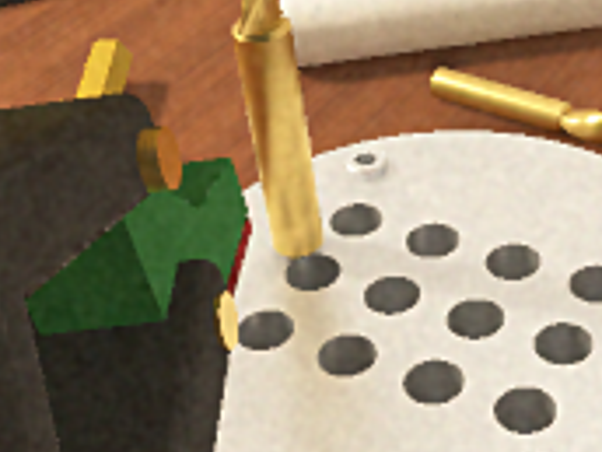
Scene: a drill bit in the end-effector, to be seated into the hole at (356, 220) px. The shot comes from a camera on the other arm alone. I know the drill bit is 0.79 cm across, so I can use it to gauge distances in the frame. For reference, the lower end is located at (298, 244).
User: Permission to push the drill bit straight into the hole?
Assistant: No. Move the drill bit 9 mm right and 5 mm to the far side. Then slide it straight in.
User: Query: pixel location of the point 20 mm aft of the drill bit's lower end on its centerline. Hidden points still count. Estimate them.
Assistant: (280, 136)
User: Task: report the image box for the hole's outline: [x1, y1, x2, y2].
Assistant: [329, 203, 382, 237]
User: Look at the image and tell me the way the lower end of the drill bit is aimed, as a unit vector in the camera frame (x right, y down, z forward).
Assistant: [0.04, 0.77, 0.64]
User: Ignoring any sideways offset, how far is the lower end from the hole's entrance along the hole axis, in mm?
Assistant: 1 mm
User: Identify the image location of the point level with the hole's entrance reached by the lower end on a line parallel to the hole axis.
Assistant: (299, 249)
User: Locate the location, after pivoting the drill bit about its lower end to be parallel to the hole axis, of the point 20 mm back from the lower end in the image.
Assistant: (280, 136)
